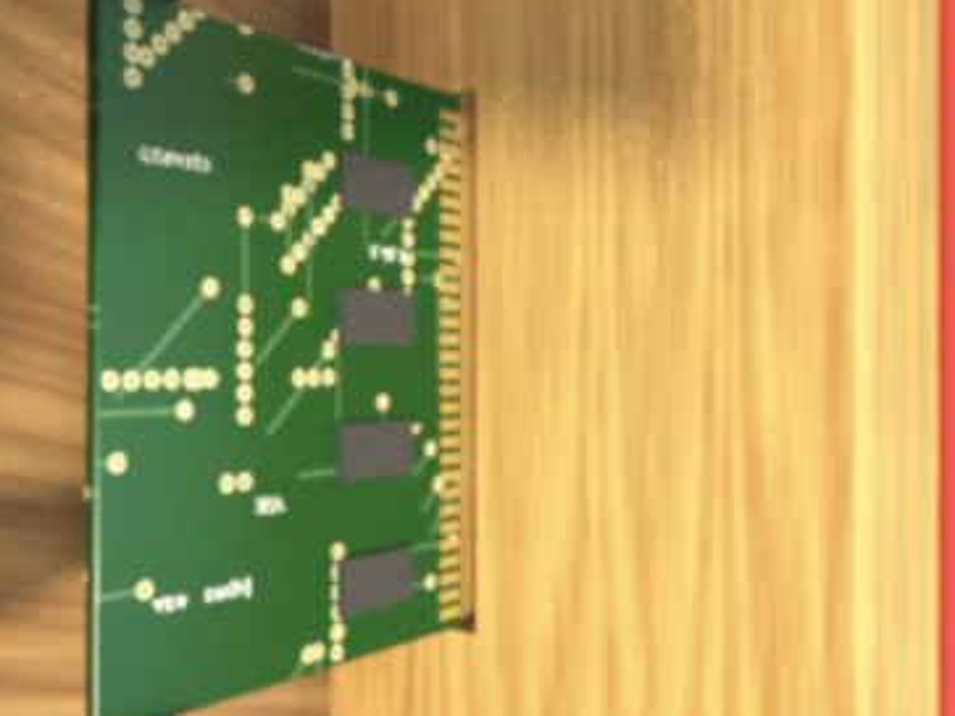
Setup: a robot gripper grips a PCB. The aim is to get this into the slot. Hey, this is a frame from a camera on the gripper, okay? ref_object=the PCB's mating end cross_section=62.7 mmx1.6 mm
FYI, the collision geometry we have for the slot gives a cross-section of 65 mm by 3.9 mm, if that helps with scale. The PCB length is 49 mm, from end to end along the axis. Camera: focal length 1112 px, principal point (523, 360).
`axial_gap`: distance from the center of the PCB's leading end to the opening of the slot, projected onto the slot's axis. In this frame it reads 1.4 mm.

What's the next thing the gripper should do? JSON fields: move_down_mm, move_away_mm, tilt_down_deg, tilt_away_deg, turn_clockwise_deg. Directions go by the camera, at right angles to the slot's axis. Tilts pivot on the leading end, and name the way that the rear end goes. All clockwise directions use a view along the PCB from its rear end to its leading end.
{"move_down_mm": 0.0, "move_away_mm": 0.1, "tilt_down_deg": 0, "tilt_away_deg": 0, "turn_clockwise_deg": 0}
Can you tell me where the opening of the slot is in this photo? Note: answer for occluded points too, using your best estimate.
(462, 361)
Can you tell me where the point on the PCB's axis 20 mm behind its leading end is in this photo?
(338, 361)
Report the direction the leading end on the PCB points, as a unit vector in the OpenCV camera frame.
[0.56, 0.00, 0.83]
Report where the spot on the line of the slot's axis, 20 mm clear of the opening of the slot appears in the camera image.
(347, 362)
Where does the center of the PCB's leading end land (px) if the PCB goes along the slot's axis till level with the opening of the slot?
(463, 361)
